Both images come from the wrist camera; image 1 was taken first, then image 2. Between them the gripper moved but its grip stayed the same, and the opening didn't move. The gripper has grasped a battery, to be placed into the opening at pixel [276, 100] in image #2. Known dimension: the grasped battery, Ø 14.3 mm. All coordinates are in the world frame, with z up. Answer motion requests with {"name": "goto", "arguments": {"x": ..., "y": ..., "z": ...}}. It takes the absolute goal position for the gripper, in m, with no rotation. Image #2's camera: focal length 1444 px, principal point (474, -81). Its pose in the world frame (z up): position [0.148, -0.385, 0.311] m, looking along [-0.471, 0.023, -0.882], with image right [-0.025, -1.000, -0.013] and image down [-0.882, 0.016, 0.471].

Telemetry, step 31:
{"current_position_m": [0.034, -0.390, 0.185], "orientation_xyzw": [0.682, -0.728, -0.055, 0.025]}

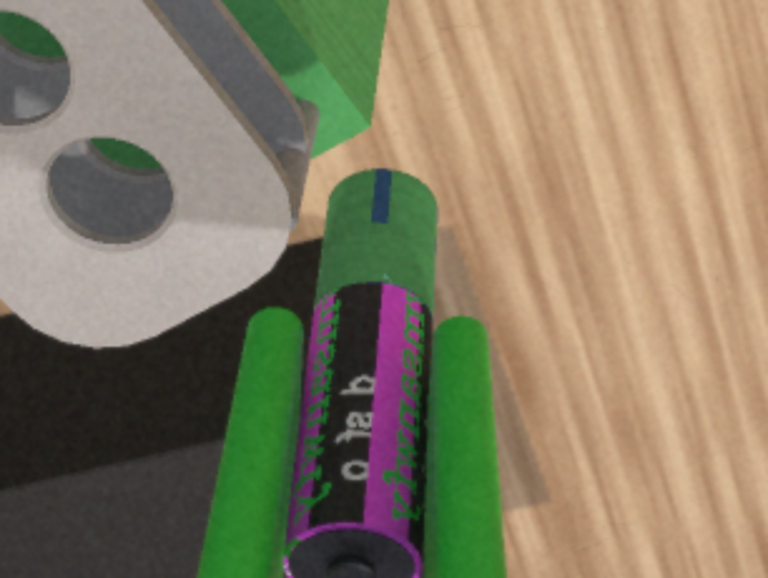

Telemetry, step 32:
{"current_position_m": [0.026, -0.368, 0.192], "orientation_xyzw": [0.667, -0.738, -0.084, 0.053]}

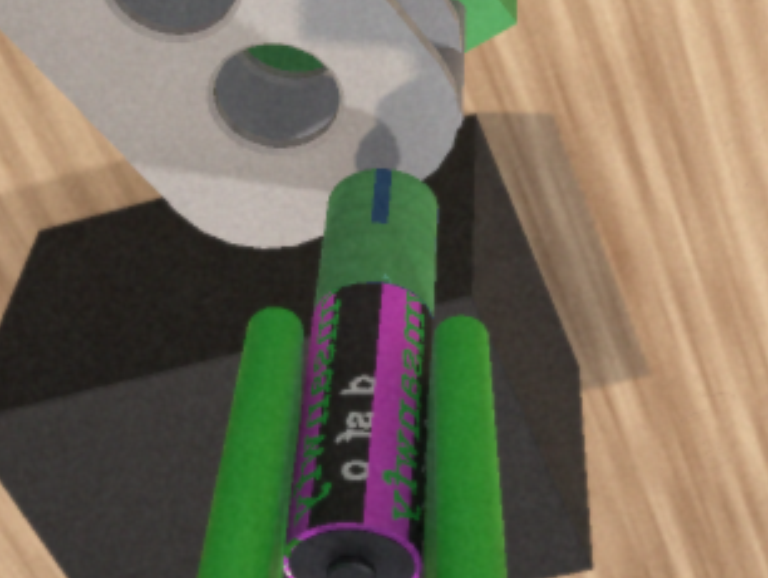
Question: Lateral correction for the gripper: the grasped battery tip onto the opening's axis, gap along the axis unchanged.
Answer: {"name": "goto", "arguments": {"x": 0.037, "y": -0.354, "z": 0.192}}
